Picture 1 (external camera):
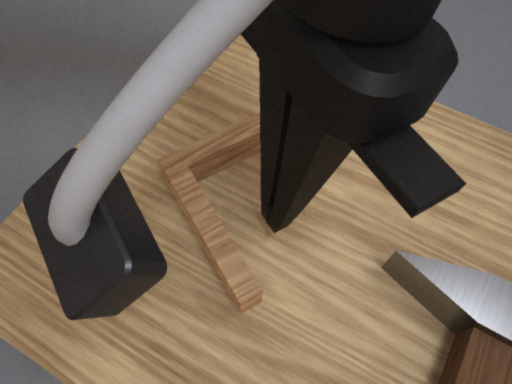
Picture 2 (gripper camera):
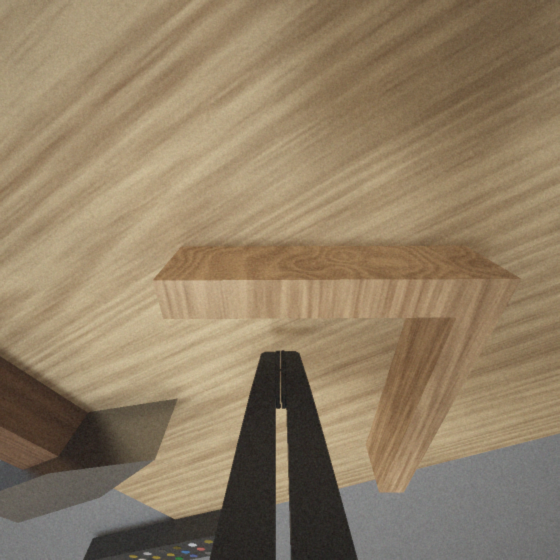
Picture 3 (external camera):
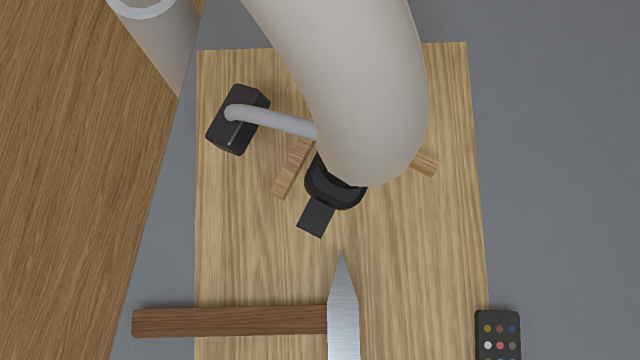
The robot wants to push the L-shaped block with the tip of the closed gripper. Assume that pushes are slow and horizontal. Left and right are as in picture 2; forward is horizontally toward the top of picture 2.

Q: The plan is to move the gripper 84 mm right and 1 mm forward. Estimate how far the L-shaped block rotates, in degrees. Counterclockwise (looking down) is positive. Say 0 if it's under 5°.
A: 0

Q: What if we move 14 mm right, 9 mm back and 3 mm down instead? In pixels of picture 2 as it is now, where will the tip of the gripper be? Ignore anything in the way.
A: (310, 366)

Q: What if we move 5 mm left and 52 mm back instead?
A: (270, 426)
